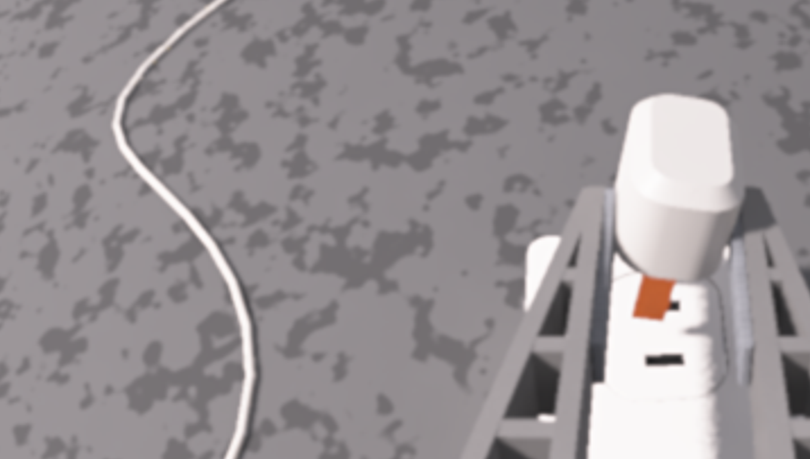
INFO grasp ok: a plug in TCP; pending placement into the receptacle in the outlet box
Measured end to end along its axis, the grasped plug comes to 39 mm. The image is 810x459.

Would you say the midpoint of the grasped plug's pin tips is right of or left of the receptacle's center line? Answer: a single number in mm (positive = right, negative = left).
-2.8
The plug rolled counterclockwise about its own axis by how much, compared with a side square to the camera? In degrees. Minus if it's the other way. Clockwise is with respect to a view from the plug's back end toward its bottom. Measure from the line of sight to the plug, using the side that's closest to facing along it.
11.0
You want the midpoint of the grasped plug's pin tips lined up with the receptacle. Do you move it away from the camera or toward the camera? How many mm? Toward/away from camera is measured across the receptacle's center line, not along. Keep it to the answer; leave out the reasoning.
3.3 mm toward
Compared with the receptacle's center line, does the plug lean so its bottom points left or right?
Left
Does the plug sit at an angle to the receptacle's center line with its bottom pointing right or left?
Left
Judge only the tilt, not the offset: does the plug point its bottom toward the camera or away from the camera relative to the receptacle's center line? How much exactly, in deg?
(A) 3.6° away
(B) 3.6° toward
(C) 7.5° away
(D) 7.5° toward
D
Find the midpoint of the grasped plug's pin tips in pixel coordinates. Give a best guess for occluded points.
(647, 293)
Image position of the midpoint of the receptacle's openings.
(662, 332)
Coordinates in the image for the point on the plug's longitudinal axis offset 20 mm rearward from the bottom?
(667, 219)
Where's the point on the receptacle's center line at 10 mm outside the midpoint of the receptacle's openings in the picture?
(662, 304)
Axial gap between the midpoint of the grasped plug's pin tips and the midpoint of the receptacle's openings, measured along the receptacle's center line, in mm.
8.9 mm
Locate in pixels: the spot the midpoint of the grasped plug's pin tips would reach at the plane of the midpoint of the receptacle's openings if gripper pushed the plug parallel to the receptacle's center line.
(648, 319)
